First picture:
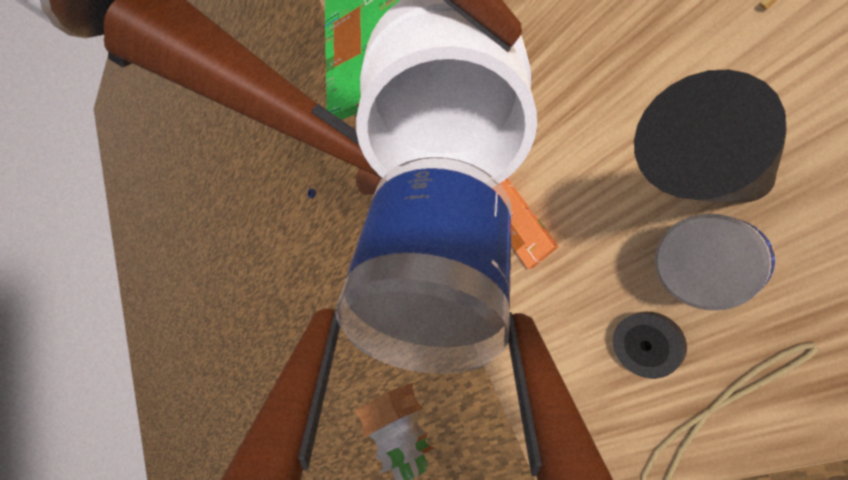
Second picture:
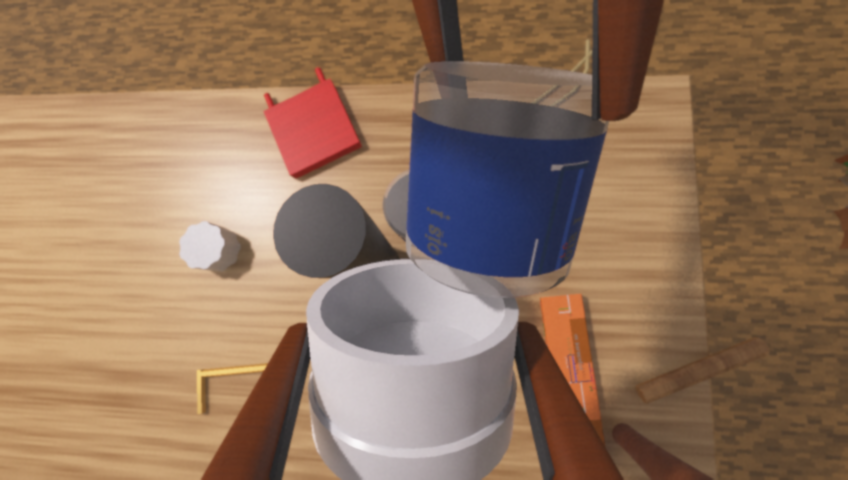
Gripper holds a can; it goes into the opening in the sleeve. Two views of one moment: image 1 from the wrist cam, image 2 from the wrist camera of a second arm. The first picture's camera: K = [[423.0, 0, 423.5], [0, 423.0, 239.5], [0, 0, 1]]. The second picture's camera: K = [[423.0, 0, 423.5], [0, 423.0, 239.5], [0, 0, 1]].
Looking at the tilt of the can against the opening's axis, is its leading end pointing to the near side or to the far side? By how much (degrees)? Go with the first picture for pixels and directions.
Far side, 1°
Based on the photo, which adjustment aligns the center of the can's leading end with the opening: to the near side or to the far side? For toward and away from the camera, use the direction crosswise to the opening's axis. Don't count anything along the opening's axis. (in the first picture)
Near side
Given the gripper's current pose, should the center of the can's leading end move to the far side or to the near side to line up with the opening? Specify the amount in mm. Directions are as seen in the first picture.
Near side, 23.0 mm
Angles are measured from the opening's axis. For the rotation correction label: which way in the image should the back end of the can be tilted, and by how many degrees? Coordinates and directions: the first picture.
Right, 7°
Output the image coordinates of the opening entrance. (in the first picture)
(445, 134)
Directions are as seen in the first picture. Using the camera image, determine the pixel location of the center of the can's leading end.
(442, 208)
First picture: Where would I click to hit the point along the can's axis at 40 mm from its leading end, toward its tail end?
(423, 315)
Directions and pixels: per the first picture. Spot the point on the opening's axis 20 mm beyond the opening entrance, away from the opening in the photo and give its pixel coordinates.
(446, 181)
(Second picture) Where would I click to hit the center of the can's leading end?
(485, 255)
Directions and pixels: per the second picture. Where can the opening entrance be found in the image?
(413, 300)
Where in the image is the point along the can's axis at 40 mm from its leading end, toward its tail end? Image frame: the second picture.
(509, 103)
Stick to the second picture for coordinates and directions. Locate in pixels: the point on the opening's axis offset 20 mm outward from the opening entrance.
(413, 224)
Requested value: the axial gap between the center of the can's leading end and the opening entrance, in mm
7.3 mm
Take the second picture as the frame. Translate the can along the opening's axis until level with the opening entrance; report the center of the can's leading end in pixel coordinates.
(484, 279)
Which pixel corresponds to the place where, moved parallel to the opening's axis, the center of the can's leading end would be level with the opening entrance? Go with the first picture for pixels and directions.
(442, 192)
